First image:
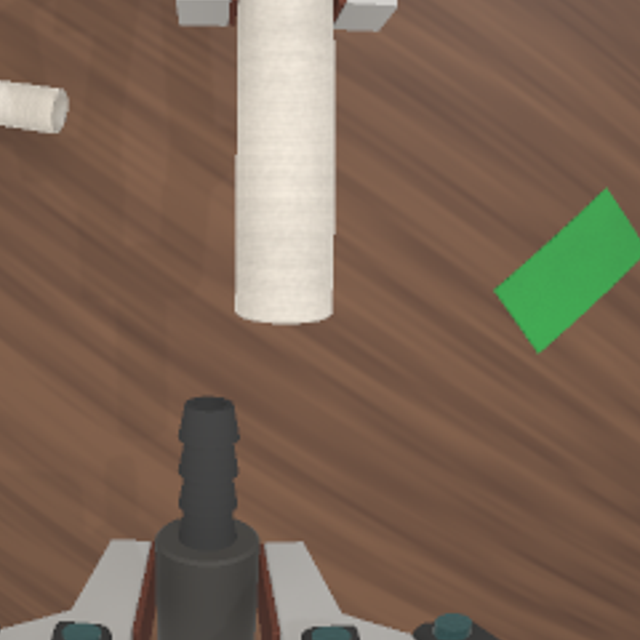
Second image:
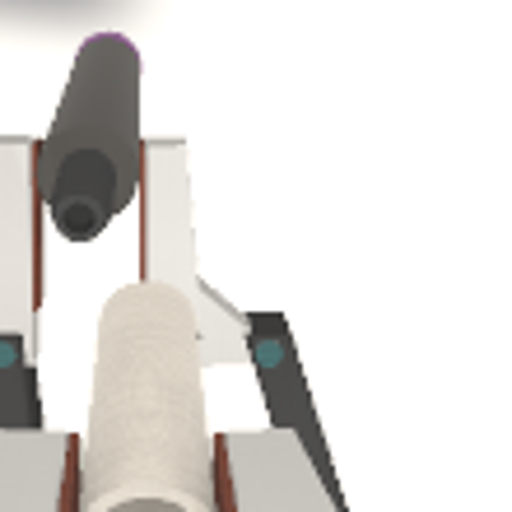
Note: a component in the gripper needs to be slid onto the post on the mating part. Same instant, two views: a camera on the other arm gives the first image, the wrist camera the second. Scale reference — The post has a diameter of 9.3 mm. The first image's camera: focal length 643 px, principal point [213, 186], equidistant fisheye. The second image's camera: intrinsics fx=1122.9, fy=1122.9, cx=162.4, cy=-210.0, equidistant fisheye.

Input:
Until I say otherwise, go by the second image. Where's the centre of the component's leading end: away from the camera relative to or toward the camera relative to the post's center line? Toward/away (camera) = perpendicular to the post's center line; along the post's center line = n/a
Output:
Away
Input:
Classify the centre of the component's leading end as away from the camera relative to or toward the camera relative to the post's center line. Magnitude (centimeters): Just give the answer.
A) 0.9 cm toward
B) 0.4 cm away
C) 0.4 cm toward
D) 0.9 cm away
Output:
D
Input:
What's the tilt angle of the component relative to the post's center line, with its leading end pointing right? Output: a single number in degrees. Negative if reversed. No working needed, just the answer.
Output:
0
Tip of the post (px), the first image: [209, 403]
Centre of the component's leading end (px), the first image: [283, 313]
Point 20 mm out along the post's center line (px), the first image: [211, 271]
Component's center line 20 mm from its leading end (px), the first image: [285, 159]
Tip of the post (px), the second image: [79, 218]
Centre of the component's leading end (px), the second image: [147, 323]
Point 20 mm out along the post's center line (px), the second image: [70, 266]
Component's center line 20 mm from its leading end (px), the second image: [147, 394]
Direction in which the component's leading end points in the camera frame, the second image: [-0.01, 0.04, 1.00]
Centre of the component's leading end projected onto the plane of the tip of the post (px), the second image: [147, 281]
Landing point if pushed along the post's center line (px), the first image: [279, 425]
